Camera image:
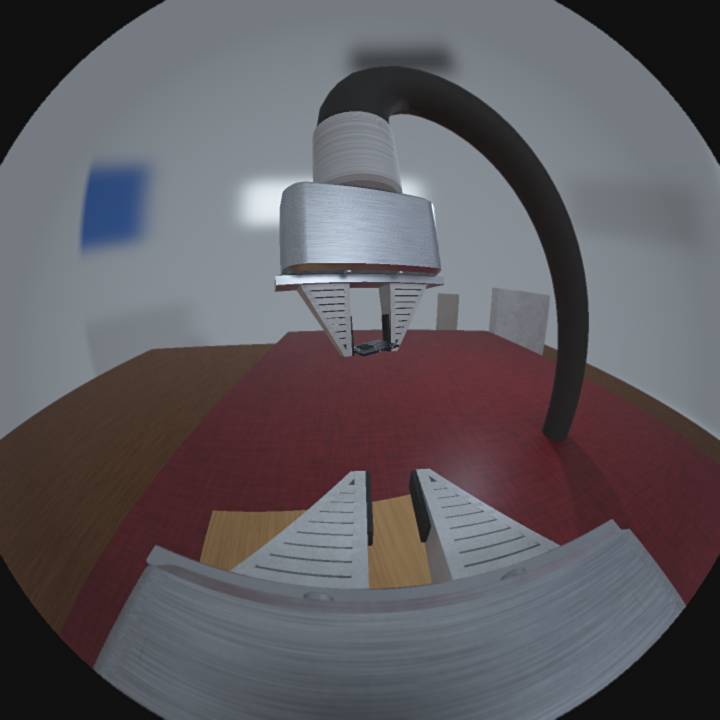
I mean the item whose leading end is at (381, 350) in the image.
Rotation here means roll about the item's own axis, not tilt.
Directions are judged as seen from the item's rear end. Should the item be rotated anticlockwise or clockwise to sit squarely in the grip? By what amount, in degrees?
8.1° anticlockwise
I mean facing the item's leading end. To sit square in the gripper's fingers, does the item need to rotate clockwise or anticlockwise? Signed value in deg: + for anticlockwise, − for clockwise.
-8.1
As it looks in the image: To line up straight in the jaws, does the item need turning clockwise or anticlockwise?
Clockwise
